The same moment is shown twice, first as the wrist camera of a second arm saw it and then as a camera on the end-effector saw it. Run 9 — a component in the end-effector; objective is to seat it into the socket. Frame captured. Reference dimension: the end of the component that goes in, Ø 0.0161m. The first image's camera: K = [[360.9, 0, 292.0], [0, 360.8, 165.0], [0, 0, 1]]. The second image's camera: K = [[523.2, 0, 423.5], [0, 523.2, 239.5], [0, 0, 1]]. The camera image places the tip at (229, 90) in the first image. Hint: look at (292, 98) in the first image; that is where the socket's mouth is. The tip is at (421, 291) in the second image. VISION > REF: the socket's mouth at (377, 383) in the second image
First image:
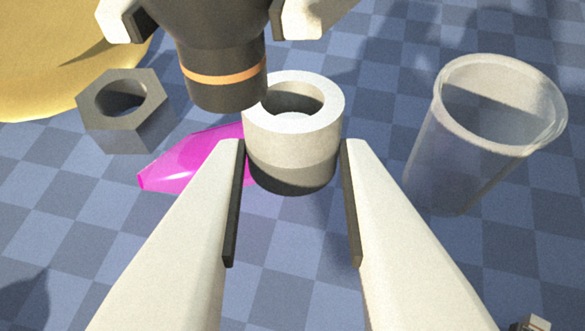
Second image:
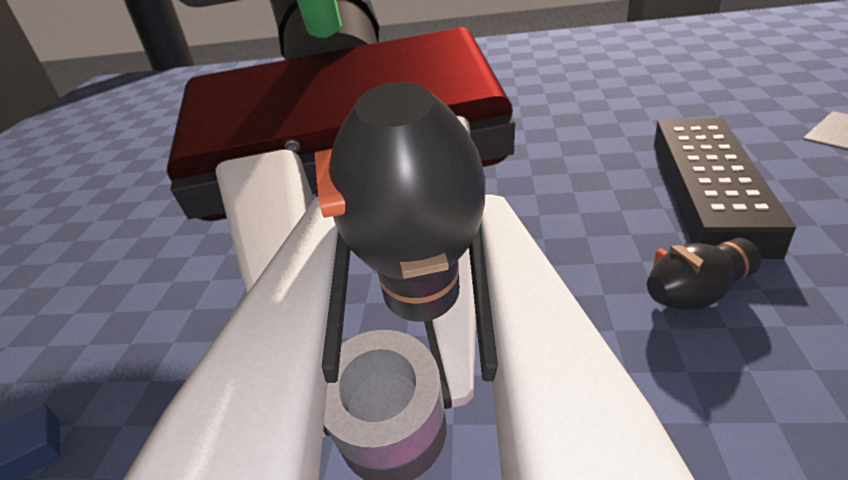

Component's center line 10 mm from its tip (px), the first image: (221, 45)
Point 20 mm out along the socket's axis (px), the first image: (292, 20)
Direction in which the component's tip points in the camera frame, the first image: [0.01, 0.68, 0.73]
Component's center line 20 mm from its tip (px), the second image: (411, 224)
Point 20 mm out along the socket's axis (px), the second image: (359, 332)
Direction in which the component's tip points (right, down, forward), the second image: [0.08, 0.67, 0.74]
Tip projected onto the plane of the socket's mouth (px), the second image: (426, 320)
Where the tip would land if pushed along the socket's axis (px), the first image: (235, 131)
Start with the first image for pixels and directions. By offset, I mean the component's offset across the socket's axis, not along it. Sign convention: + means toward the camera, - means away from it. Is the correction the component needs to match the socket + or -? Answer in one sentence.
The correction is -.
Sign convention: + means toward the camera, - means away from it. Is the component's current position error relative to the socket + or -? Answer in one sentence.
The error is +.
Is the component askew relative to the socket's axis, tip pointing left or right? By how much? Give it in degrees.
1° right
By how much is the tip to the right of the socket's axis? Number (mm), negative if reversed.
-14
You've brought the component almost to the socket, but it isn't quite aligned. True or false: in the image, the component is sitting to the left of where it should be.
True
